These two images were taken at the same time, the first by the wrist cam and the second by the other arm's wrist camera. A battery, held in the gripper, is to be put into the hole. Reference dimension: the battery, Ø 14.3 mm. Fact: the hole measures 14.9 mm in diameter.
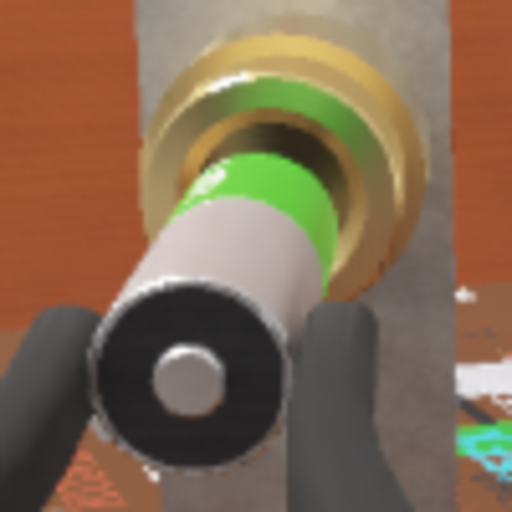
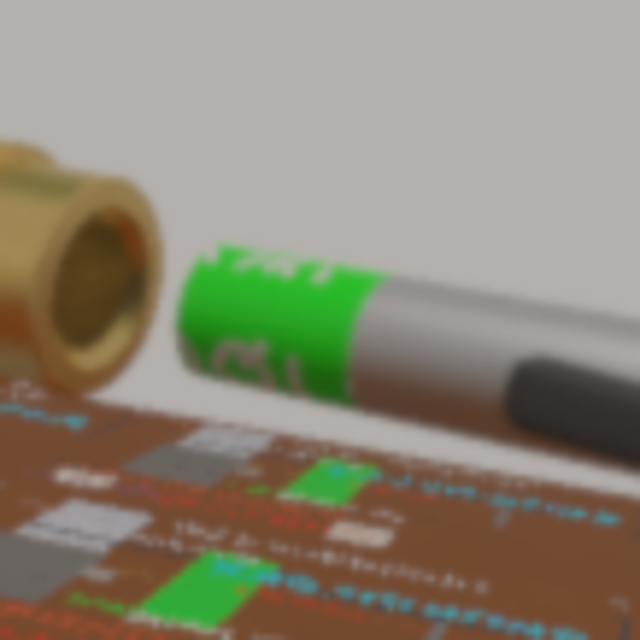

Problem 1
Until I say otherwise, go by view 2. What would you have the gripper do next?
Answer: It's lined up and straight, so slide it straight in.
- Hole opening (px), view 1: [270, 202]
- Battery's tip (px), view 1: [258, 232]
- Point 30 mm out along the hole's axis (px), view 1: [239, 270]
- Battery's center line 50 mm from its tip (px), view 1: [190, 379]
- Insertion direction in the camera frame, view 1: [-0.01, -0.23, 0.97]
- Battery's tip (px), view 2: [210, 310]
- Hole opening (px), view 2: [101, 288]
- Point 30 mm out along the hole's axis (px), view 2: [340, 336]
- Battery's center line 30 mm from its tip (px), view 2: [469, 363]
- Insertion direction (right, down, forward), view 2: [-0.74, -0.24, 0.62]
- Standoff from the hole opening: 14.2 mm
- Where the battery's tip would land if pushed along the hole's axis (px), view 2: [102, 288]
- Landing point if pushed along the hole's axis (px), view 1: [272, 202]
